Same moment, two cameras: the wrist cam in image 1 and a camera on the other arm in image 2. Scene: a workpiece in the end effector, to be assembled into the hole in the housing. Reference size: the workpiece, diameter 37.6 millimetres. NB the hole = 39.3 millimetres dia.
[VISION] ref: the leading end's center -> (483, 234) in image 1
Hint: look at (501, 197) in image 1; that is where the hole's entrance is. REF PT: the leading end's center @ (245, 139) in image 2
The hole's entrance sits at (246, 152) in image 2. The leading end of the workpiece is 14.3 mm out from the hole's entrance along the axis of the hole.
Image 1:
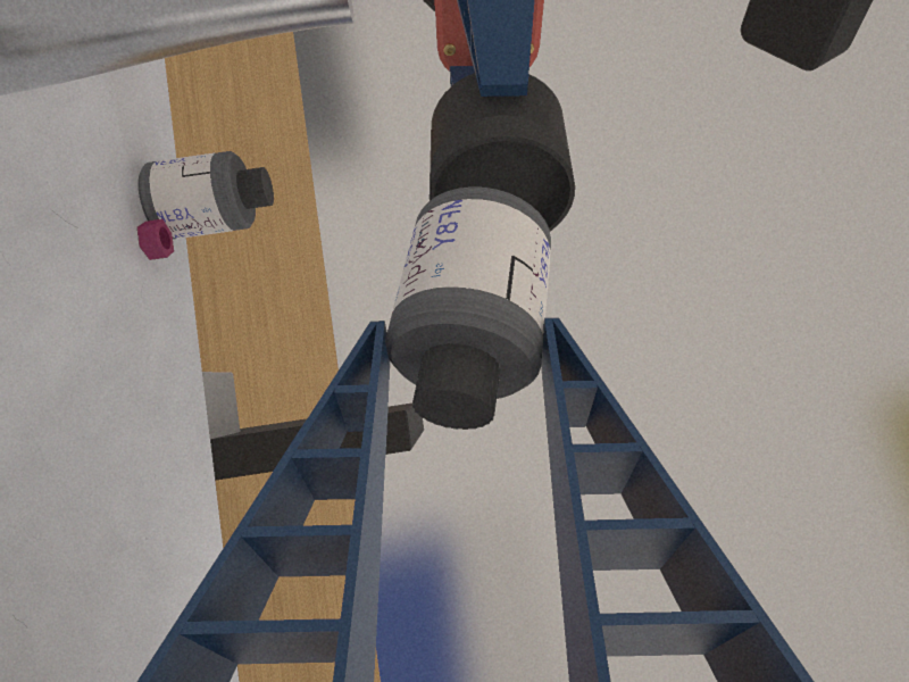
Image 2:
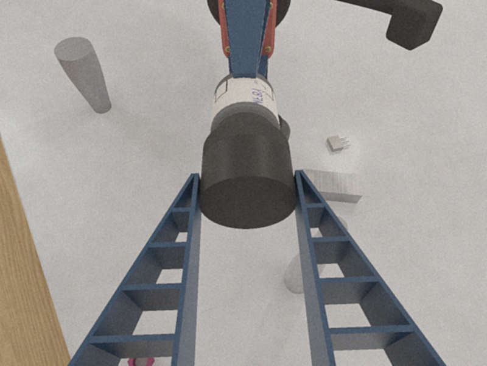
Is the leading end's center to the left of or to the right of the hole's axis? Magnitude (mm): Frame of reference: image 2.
0.3 mm left

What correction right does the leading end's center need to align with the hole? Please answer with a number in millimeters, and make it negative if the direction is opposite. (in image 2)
0.3

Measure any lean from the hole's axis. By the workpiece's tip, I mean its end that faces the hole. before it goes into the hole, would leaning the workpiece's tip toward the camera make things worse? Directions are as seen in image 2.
yes

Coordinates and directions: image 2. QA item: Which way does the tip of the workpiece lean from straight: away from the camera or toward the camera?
The tip leans 9.0° toward the camera.

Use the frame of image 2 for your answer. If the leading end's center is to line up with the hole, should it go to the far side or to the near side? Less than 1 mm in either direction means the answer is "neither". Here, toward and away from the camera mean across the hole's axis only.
Near side

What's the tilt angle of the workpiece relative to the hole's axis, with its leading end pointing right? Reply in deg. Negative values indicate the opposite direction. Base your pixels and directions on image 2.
0.0

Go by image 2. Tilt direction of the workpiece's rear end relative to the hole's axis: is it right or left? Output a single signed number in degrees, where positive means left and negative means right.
0.0

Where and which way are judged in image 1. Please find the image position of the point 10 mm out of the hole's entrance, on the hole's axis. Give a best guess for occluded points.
(503, 222)

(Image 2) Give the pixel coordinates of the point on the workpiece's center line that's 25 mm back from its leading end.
(244, 113)

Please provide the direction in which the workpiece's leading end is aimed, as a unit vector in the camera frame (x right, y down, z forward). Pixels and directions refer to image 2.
[0.03, 0.70, -0.71]

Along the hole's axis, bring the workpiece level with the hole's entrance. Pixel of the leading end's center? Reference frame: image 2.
(246, 159)

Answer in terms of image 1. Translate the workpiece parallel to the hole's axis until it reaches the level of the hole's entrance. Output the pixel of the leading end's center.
(481, 198)

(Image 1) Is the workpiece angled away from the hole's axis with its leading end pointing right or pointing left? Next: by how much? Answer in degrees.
8.9° right
